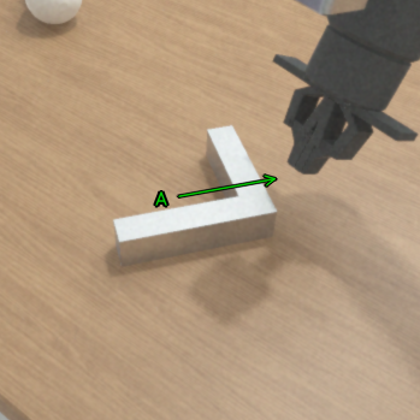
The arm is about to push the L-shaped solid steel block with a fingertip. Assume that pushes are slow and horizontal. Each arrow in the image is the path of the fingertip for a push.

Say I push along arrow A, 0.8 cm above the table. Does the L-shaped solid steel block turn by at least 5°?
Yes
